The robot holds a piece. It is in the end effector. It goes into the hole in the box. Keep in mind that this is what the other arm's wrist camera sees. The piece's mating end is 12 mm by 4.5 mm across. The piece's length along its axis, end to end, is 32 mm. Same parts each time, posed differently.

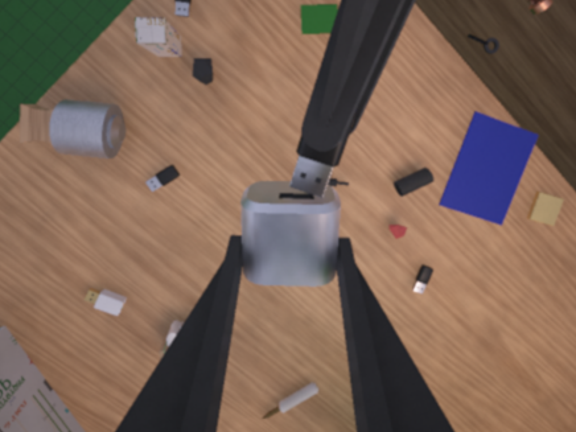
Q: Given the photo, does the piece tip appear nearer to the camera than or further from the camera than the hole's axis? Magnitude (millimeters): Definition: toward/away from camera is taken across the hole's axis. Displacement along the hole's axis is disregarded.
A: Nearer, 0.5 mm

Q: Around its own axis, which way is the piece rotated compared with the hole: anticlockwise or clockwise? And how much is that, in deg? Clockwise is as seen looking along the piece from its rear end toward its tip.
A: Clockwise, 9 deg
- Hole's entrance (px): (296, 196)

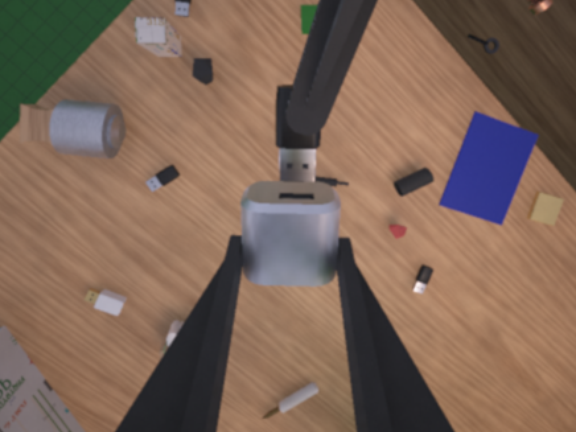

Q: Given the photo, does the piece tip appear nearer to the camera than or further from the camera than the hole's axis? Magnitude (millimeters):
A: 0.0 mm

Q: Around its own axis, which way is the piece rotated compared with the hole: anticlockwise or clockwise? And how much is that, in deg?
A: 0 deg
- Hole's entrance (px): (296, 196)

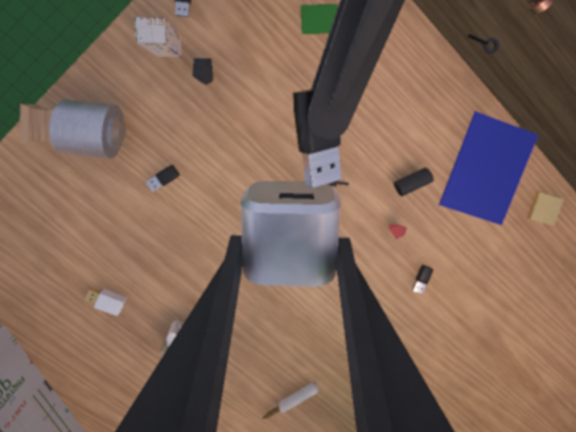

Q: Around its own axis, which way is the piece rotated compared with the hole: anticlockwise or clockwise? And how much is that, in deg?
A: Anticlockwise, 29 deg
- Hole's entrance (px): (296, 196)

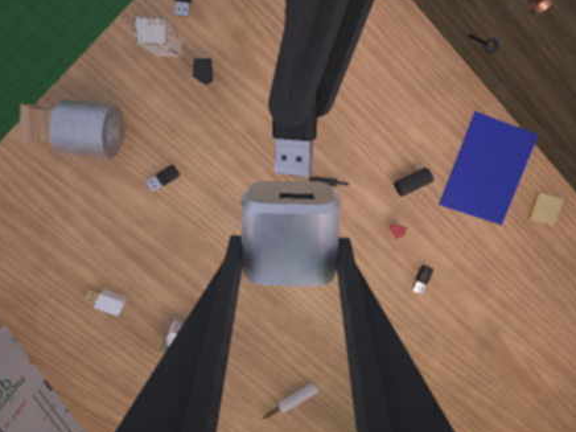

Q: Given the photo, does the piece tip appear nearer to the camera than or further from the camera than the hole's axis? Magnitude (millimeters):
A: Nearer, 1.1 mm

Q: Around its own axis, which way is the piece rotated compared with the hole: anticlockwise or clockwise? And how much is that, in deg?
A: Clockwise, 21 deg
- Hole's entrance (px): (296, 196)

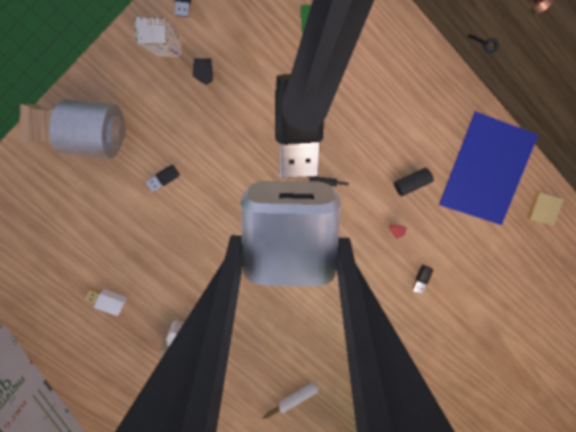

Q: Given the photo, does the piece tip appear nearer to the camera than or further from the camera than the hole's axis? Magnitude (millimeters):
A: Nearer, 5.0 mm

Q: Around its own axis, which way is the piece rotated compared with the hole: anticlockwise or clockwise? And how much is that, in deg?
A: Anticlockwise, 10 deg
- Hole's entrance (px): (296, 196)
